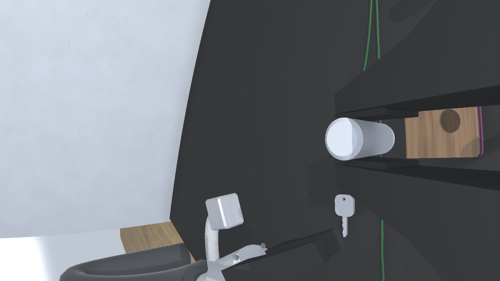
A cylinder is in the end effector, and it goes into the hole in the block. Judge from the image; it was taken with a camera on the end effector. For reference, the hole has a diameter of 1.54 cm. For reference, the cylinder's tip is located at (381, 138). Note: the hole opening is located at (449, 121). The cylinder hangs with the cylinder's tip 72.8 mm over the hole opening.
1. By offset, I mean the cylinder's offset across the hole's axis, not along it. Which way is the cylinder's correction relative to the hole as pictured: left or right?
Right
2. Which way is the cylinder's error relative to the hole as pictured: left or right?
Left
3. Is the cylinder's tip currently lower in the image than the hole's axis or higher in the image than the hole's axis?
lower
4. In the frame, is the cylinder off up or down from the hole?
down
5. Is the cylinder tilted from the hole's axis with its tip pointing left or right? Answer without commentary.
left
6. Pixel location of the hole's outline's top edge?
(449, 109)
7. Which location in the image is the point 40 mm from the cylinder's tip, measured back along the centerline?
(345, 138)
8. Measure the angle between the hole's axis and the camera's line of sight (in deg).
9.2 degrees
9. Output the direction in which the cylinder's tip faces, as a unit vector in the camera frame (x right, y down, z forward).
[0.71, -0.01, 0.70]
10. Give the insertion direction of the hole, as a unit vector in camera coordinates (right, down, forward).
[0.79, -0.02, 0.62]
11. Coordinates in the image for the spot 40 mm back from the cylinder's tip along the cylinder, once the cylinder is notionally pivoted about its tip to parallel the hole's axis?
(332, 139)
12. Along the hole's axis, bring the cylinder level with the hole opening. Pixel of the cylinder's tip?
(421, 138)
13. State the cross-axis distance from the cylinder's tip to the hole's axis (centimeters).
2.3 cm
